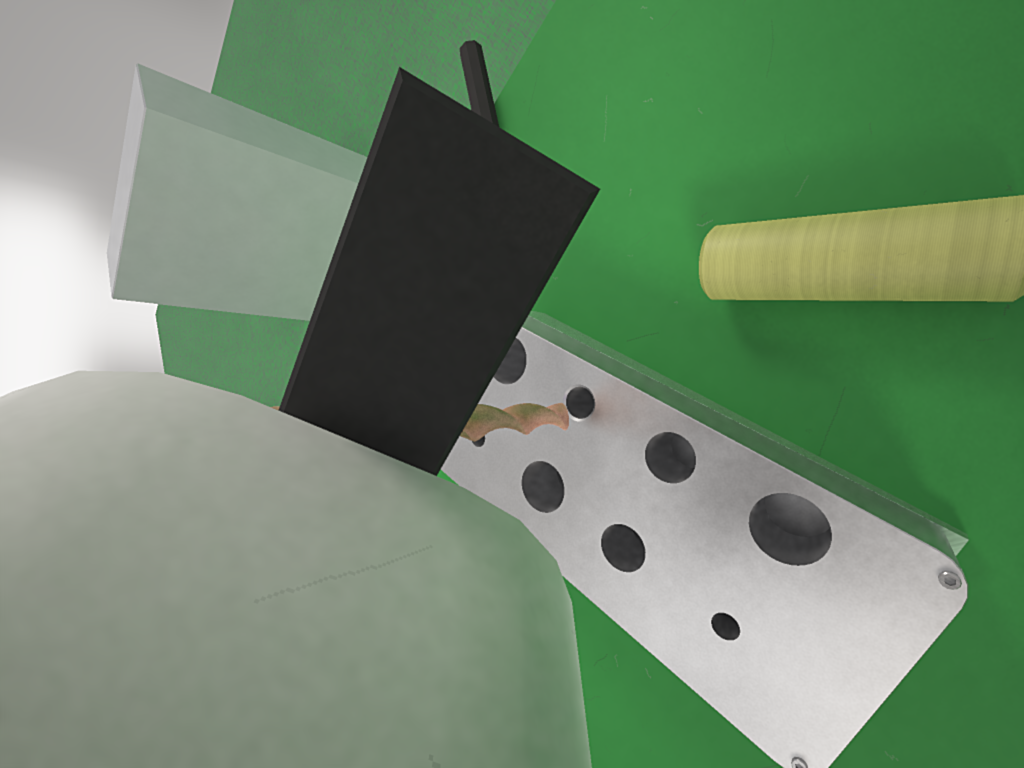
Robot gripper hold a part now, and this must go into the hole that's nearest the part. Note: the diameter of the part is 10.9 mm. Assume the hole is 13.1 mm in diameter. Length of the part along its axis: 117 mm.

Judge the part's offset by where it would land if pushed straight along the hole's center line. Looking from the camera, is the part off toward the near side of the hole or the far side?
Far side
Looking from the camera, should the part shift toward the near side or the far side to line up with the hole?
Near side
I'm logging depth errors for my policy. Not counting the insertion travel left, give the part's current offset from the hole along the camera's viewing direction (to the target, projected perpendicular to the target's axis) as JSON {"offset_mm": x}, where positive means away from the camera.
{"offset_mm": 2}
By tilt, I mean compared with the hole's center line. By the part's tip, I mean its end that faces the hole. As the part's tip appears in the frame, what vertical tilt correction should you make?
Tip tilted up
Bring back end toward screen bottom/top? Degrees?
Toward screen bottom, 3.1°
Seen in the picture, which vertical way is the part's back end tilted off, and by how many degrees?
Up, 3.1°
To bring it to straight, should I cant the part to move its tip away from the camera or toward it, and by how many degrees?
Tip toward the camera, 3.3°
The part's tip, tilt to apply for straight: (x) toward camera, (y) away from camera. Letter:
x
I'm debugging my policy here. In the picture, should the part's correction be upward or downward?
Upward
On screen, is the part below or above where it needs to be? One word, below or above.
below
